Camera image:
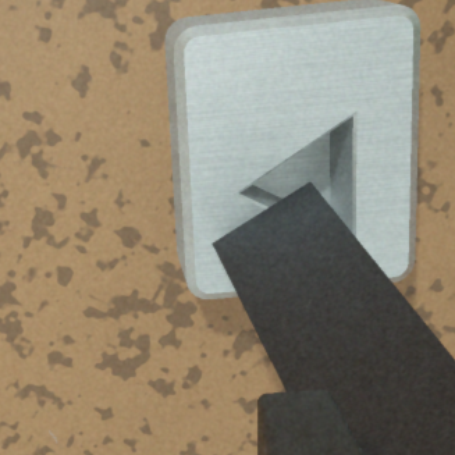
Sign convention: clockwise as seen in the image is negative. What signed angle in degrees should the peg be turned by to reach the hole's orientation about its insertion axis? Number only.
2
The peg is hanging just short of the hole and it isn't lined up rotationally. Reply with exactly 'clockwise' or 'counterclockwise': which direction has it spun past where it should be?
clockwise
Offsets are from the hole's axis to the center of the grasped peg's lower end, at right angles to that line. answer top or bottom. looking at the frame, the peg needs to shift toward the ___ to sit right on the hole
top
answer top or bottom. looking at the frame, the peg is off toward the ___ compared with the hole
bottom
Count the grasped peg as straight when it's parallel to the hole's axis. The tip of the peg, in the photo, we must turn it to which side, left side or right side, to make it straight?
right
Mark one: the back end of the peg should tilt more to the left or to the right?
left
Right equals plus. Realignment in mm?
7.0 mm
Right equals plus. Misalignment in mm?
-7.0 mm
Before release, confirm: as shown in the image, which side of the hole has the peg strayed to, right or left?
Left
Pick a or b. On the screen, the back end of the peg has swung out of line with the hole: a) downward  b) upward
a
